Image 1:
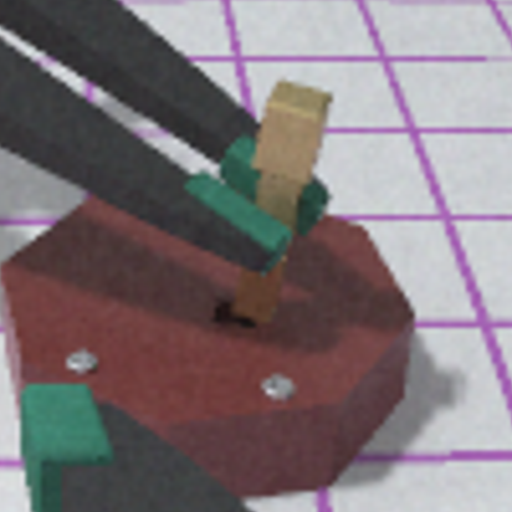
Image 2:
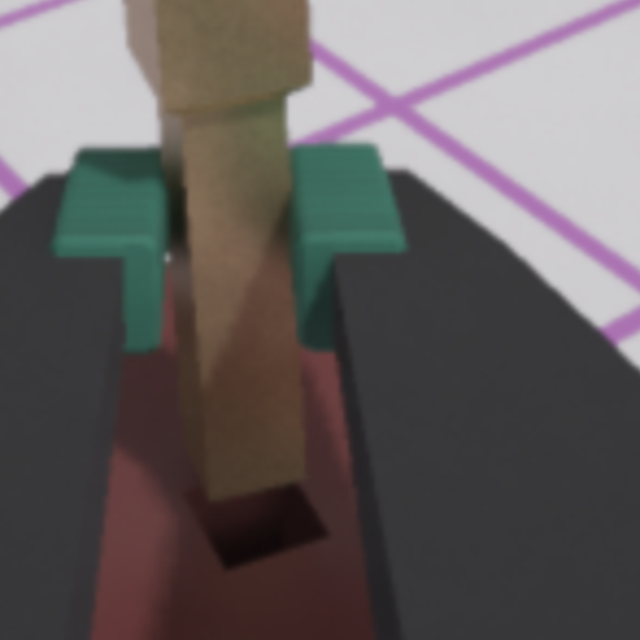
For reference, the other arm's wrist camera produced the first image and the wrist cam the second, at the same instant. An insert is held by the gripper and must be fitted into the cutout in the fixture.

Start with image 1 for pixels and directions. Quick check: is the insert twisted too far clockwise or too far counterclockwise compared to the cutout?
clockwise
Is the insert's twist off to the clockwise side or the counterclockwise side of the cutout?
clockwise
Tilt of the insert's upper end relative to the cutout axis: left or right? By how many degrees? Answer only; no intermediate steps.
right, 7 degrees
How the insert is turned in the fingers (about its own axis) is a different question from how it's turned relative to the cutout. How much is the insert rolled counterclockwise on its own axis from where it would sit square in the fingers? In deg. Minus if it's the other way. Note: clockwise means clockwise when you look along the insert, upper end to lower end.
16
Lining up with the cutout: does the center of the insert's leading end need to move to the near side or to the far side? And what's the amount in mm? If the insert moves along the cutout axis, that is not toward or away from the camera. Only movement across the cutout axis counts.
far side, 0.9 mm
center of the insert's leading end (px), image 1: (254, 307)
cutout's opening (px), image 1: (236, 312)
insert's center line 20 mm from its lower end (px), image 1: (273, 221)
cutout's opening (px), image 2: (255, 514)
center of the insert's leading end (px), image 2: (243, 460)
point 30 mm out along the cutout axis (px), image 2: (254, 185)
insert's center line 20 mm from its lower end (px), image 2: (228, 229)
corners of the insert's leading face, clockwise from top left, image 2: (183, 442), (276, 421), (306, 479), (209, 501)
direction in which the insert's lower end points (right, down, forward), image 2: [0.05, 0.91, 0.40]
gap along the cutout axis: 2.1 mm
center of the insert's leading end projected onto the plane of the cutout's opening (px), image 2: (244, 480)
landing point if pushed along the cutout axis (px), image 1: (254, 316)
